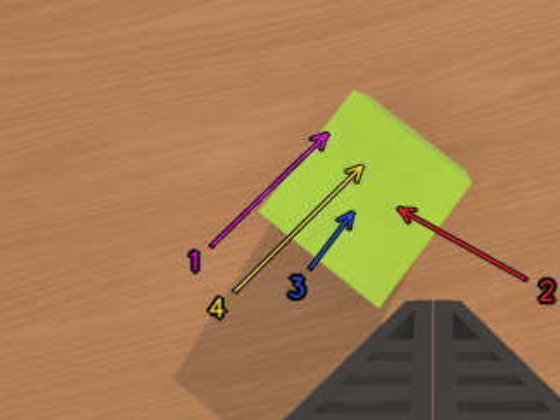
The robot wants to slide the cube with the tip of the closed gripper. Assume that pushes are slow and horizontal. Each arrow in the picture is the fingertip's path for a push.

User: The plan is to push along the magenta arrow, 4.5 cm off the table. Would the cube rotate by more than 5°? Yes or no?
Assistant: Yes
